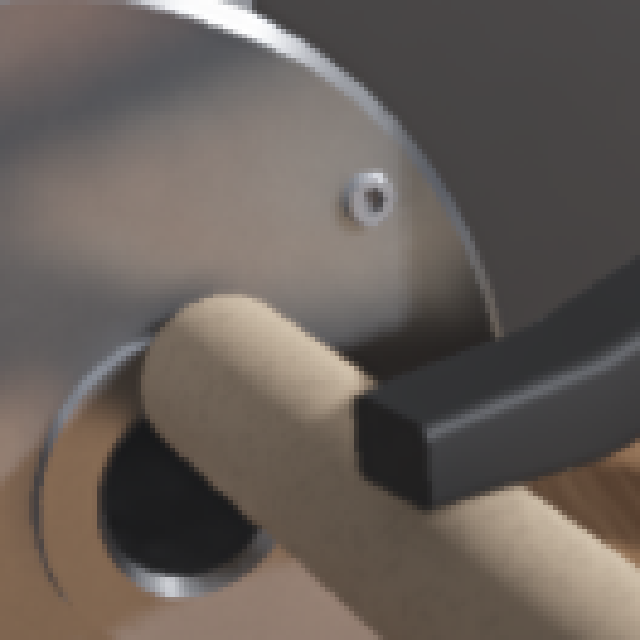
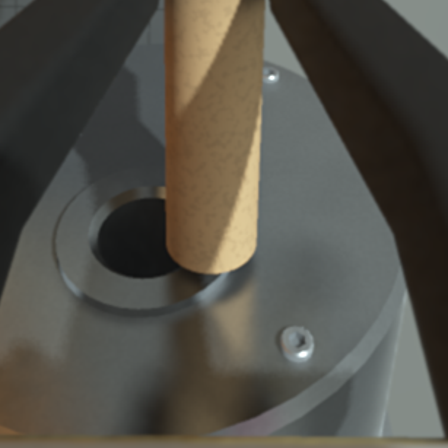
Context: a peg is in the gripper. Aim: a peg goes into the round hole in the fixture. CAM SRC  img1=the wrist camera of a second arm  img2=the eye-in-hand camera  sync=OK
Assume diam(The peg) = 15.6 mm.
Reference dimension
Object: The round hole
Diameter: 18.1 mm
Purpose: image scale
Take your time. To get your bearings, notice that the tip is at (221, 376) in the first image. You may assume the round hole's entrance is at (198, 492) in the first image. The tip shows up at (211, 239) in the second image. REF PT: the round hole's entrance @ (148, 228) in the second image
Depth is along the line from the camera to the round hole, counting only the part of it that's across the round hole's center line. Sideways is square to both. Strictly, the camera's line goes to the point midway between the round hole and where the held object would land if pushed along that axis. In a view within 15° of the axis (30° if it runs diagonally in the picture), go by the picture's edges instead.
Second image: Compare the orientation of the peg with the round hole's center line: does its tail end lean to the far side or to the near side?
far side
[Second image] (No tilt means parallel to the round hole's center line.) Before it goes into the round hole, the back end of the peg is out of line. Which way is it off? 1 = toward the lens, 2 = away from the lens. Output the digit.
2
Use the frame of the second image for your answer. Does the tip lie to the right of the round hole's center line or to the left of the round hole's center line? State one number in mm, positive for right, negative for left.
+11
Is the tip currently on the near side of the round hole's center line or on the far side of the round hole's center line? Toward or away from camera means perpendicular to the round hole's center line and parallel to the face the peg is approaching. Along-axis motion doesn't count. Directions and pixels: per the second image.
near side
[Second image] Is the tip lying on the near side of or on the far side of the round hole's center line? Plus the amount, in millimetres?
near side, 4 mm
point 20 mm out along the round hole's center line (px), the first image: (296, 559)
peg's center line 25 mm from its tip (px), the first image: (323, 460)
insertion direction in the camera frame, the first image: [-0.46, -0.30, 0.84]
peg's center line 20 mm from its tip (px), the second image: (212, 139)
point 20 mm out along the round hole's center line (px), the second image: (146, 138)
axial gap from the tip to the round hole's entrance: 1 mm
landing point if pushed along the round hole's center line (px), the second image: (211, 243)
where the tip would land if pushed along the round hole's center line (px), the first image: (217, 374)
